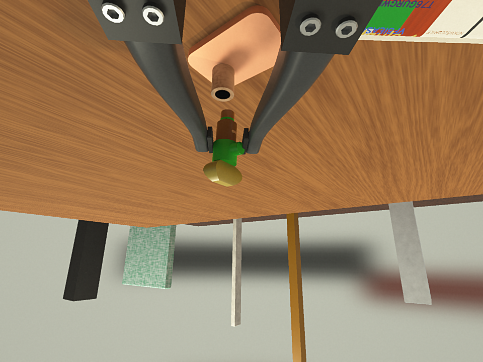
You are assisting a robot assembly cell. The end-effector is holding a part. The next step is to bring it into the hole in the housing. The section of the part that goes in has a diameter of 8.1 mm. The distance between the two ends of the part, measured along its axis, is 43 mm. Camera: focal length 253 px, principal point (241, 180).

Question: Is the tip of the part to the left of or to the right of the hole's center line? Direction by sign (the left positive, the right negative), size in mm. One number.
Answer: -3.4
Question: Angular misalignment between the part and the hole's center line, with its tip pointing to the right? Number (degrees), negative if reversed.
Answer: 2.0
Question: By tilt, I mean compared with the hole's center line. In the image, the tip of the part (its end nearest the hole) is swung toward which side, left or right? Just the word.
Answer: right
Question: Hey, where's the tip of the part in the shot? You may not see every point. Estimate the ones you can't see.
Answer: (227, 112)
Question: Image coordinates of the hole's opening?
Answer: (222, 94)
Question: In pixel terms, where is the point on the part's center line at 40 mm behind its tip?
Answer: (223, 177)
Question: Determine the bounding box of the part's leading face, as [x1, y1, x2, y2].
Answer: [221, 109, 234, 116]
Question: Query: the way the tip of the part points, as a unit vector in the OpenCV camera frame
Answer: [0.05, -0.96, 0.28]
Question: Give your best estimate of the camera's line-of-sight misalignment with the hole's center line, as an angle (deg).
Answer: 54.2°
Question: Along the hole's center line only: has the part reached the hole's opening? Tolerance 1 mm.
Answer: no
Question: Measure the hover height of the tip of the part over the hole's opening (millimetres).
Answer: 11.5 mm
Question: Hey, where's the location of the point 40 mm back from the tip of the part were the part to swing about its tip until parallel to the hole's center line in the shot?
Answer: (225, 177)
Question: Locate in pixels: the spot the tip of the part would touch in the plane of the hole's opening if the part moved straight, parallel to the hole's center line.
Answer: (228, 96)
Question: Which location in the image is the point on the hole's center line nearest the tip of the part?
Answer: (222, 111)
